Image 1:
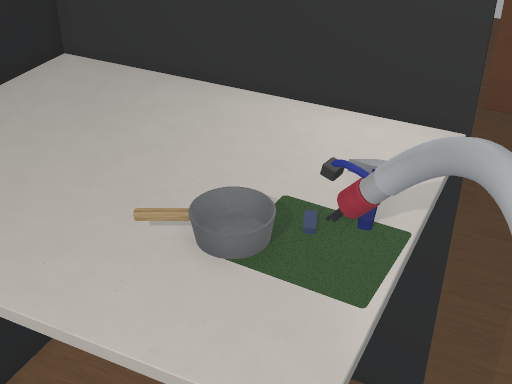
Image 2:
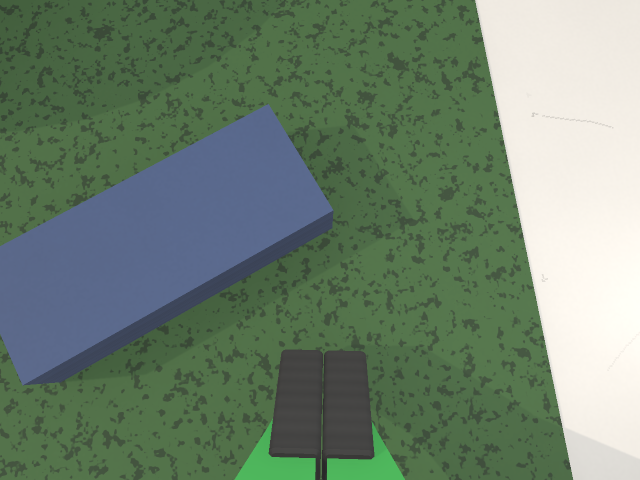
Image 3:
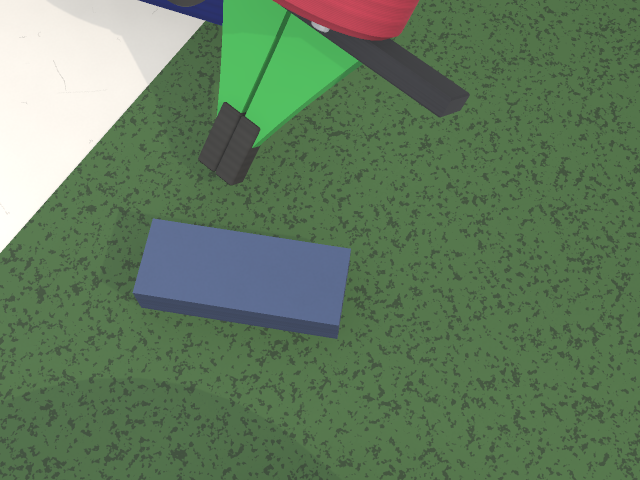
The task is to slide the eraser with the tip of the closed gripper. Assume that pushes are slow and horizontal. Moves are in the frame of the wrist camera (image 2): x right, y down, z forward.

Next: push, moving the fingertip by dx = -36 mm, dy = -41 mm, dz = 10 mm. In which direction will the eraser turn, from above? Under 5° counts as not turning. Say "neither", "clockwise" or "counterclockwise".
counterclockwise
